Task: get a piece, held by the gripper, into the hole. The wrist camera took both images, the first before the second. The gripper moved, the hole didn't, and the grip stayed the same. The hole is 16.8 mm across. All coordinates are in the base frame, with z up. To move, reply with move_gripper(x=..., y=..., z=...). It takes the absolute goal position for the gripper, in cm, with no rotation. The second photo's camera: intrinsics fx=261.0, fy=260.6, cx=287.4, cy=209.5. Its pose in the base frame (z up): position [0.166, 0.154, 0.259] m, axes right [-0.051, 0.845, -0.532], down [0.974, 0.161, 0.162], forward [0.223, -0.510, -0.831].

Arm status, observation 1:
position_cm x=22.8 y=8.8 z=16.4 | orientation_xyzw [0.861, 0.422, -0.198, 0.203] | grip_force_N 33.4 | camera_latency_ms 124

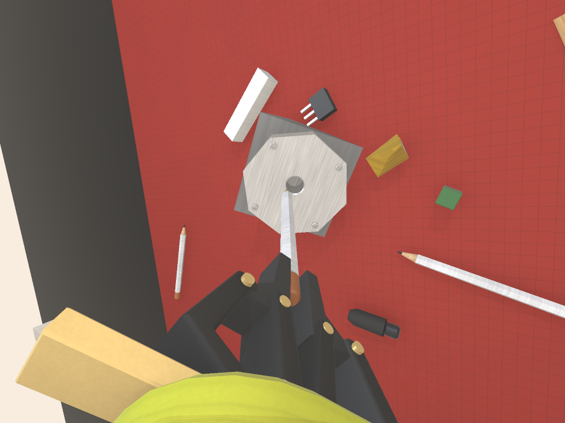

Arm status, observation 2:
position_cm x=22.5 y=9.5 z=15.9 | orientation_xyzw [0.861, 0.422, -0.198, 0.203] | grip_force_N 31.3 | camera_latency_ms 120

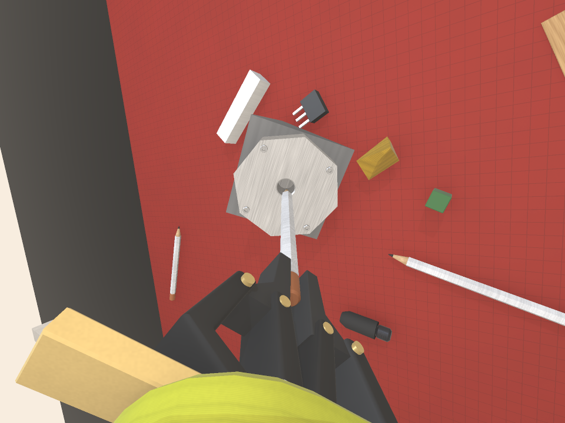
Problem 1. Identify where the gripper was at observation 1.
x=22.8 y=8.8 z=16.4

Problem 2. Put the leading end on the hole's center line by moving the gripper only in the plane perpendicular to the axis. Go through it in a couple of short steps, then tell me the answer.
Now at x=22.5 y=9.5 z=15.9
Move by x=-0.1 y=-0.1 z=0.1
x: 22.5 - 0.1 = 22.4
y: 9.5 - 0.1 = 9.4
z: 15.9 + 0.1 = 16.0
So: move_gripper(x=22.4, y=9.4, z=16.0)
